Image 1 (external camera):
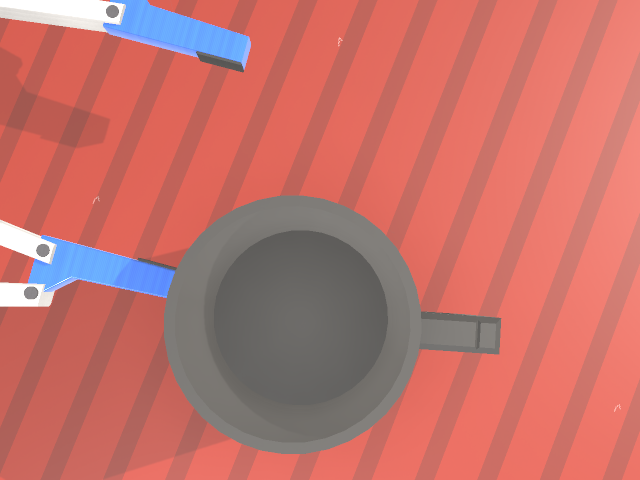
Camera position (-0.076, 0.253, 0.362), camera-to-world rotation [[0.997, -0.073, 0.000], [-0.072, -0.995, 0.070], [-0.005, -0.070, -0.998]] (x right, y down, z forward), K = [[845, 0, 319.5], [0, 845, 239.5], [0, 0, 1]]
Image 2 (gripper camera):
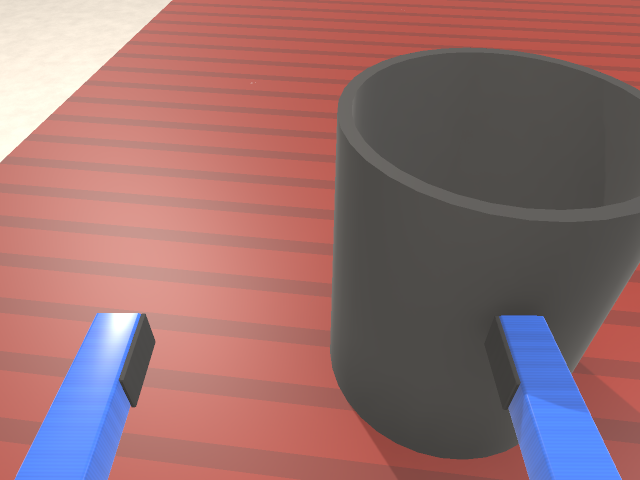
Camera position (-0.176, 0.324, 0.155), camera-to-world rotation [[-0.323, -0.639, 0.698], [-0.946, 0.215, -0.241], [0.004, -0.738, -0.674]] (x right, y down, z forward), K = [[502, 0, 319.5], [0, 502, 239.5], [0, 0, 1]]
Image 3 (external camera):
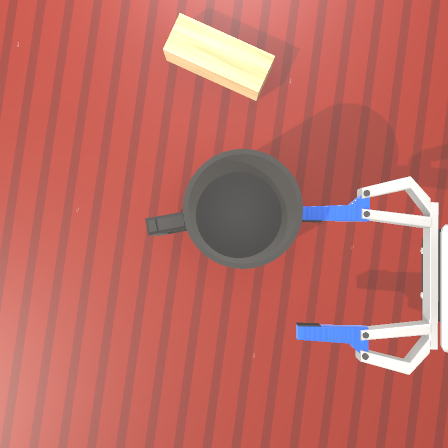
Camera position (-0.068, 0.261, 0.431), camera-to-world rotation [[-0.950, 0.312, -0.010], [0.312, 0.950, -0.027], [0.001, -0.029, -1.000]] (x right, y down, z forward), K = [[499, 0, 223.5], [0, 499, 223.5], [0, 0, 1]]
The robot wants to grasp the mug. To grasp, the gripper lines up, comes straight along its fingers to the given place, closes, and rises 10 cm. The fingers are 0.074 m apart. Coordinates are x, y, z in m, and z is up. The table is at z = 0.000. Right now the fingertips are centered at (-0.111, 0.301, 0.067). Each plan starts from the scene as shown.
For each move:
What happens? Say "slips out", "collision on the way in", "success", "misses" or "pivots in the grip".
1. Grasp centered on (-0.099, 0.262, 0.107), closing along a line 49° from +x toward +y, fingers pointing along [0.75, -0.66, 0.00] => misses
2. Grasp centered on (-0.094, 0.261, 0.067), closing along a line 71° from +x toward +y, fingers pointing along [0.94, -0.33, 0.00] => collision on the way in
